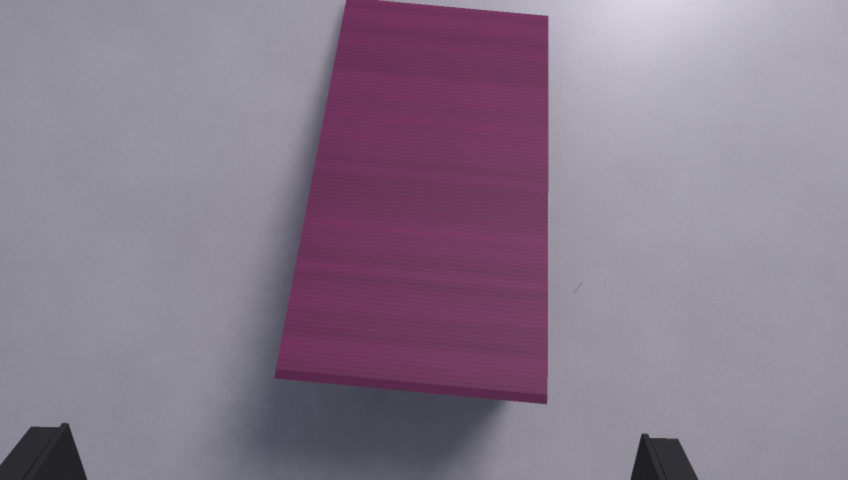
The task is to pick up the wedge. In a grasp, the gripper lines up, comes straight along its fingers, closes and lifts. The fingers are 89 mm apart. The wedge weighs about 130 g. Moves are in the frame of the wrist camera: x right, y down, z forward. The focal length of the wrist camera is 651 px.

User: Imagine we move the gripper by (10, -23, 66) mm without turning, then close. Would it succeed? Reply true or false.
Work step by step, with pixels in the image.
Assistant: Open fingertips: (253, 287) and (589, 294)
Their height above the table: 12 mm
Way in: clear.
The fingers overlap it by 38 mm from their tips.
Width at the pads: 60 mm
Once gripped, the pads press on it head-on.
Weight: about 130 g
Center of mass: (426, 233)
The pads can hold that.
Answer: true

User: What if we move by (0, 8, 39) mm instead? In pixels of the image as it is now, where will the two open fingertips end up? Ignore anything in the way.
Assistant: (174, 438) and (575, 445)
